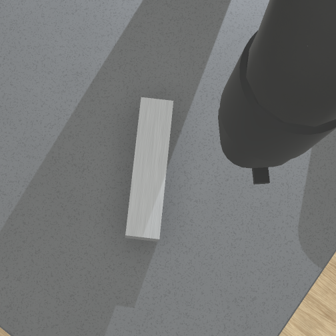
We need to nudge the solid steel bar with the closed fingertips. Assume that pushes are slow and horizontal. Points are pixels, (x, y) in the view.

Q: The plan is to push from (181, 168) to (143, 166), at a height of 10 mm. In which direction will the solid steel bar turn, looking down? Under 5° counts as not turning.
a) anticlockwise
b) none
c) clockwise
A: a
